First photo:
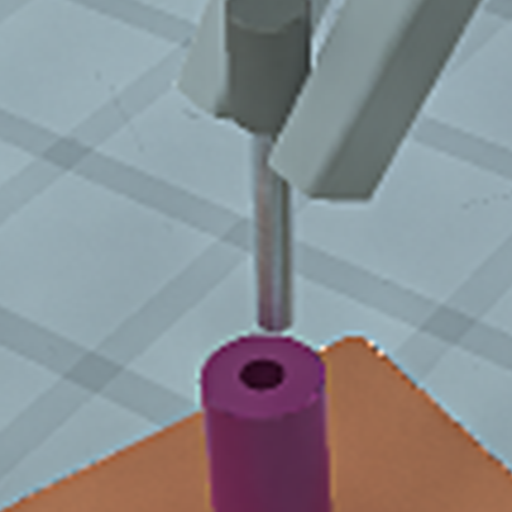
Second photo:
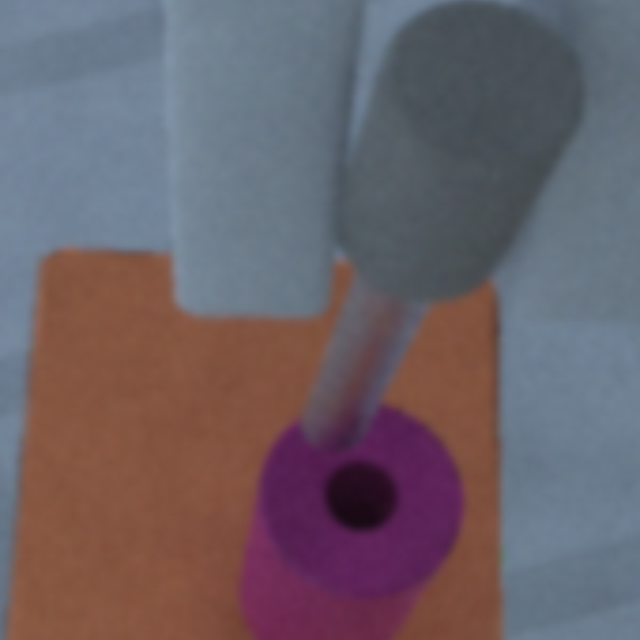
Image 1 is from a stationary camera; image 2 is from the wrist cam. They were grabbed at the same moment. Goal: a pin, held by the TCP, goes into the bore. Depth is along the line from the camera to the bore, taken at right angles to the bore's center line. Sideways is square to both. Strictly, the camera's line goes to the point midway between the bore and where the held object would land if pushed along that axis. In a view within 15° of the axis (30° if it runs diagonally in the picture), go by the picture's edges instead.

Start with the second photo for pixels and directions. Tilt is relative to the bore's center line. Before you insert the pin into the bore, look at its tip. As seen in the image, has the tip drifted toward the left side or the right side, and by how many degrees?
The left side, 2 degrees
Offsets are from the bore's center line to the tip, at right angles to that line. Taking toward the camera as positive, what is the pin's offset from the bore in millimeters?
-3.2 mm
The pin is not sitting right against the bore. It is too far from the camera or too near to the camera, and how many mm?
Too far from the camera, by 3.2 mm.
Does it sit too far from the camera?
Yes.
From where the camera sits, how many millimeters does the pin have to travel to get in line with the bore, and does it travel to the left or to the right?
3.9 mm, to the right
